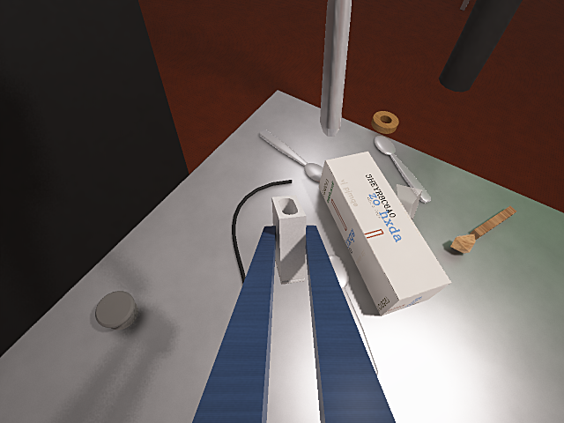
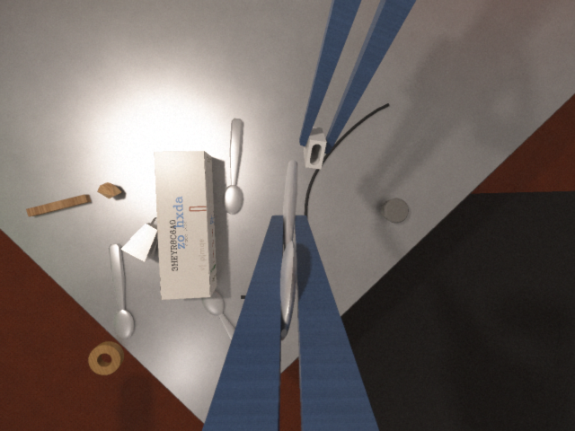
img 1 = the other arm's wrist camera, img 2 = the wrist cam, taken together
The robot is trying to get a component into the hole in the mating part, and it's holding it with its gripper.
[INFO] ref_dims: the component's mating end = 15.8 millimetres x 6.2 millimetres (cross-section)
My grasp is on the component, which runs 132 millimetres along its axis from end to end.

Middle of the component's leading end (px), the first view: [328, 133]
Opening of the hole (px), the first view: [288, 206]
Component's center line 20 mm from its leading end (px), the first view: [332, 84]
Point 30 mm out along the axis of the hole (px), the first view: [287, 144]
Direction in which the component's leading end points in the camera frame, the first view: [-0.02, 0.88, 0.47]
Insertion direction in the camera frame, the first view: [0.01, 0.88, 0.48]
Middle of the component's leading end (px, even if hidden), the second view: [291, 168]
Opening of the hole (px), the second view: [315, 154]
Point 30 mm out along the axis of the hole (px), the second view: [319, 170]
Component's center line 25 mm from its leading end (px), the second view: [291, 184]
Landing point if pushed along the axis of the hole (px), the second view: [291, 151]
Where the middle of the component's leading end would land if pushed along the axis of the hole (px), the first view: [325, 201]
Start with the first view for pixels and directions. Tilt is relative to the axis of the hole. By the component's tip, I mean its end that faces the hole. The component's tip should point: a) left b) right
b
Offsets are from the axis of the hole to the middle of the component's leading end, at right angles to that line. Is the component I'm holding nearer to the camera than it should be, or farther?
It's farther than it should be.
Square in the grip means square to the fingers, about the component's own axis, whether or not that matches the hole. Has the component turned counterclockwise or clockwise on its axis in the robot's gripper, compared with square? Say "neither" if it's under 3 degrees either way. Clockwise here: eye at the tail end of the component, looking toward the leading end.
Clockwise
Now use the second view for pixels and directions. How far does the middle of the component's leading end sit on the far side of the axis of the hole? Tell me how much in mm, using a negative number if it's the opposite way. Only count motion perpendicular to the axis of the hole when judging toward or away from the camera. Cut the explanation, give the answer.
-5
